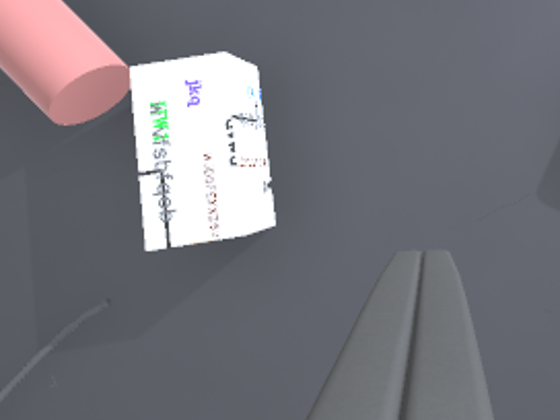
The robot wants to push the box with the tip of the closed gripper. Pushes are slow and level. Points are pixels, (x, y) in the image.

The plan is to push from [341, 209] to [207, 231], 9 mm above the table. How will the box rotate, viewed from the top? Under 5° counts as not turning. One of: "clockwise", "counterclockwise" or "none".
clockwise
